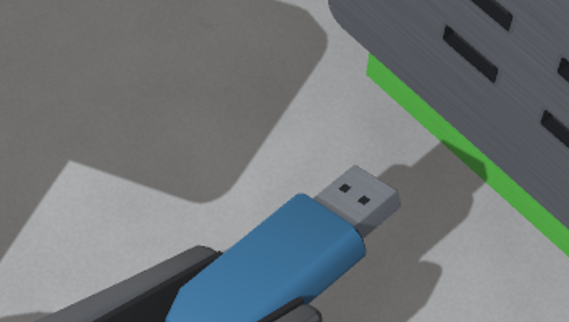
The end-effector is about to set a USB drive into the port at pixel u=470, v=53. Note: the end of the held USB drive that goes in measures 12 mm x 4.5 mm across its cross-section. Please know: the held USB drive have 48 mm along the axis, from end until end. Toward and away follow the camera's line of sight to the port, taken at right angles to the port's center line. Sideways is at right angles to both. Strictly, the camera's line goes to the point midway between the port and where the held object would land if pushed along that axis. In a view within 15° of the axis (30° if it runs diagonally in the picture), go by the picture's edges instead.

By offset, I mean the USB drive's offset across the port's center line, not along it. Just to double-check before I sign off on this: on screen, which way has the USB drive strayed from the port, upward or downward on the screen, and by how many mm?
Downward, 7.7 mm
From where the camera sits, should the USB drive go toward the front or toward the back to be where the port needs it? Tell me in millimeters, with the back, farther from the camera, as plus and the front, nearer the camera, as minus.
-33.9 mm
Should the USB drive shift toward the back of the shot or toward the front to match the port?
Toward the front
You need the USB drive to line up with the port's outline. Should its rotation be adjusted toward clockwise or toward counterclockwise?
It should be adjusted toward clockwise.
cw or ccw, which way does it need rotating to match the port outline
cw
